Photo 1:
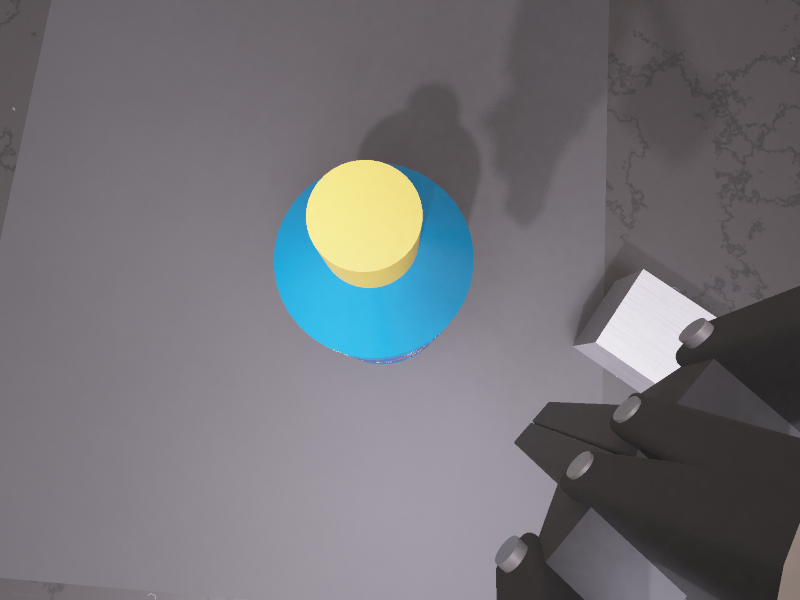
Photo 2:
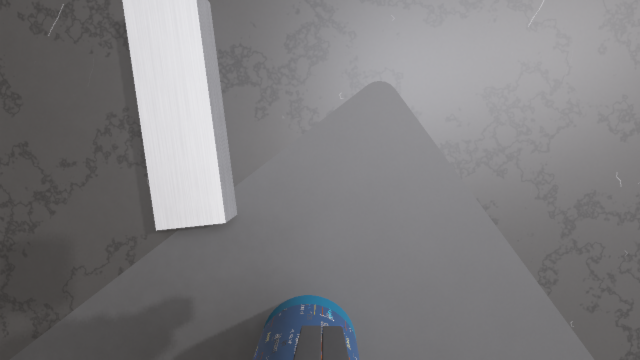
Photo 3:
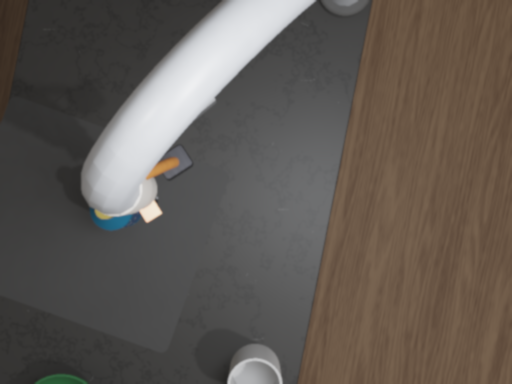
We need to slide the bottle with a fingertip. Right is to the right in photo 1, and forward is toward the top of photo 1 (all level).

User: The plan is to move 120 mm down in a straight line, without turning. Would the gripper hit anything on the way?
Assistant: No
